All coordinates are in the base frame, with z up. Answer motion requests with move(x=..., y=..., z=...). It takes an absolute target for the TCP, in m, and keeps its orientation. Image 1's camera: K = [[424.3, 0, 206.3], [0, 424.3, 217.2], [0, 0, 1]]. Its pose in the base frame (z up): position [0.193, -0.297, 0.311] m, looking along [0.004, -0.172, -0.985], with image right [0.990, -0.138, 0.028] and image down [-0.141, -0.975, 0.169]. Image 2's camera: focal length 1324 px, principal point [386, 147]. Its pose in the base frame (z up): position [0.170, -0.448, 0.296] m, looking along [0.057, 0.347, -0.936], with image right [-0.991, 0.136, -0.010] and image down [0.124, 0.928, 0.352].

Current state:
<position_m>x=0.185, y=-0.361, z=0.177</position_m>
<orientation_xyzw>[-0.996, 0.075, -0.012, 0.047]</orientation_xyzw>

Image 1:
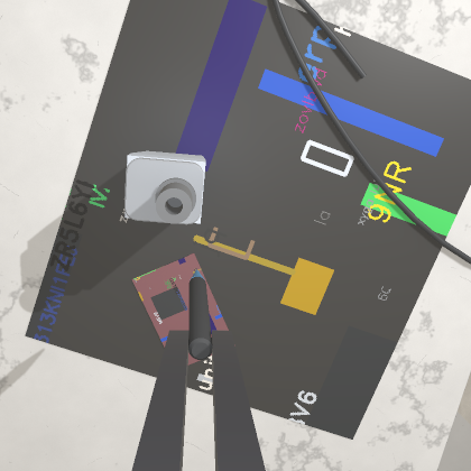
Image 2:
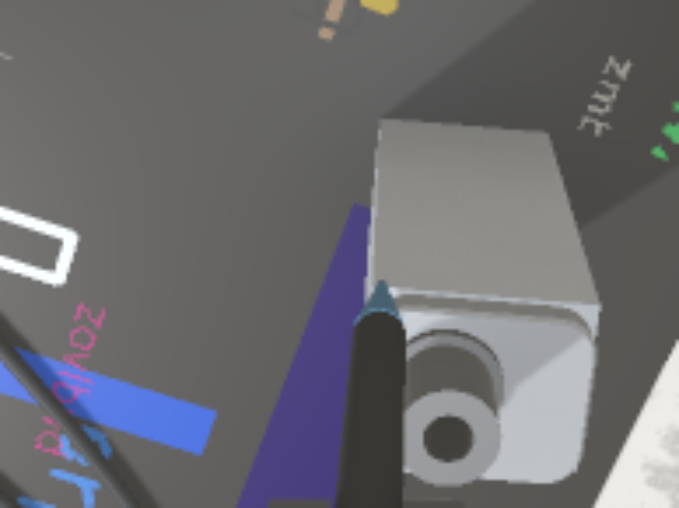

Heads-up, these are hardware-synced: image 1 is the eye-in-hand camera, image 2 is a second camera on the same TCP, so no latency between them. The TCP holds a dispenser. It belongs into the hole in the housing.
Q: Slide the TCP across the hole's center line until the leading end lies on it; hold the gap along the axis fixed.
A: move(x=0.178, y=-0.329, z=0.179)
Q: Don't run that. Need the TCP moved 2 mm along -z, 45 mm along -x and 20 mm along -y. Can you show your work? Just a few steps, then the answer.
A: Now at x=0.185, y=-0.361, z=0.177
Move by x=-0.045, y=-0.020, z=-0.002
x: 0.185 - 0.045 = 0.140
y: -0.361 - 0.020 = -0.381
z: 0.177 - 0.002 = 0.175
Final answer: move(x=0.140, y=-0.381, z=0.175)
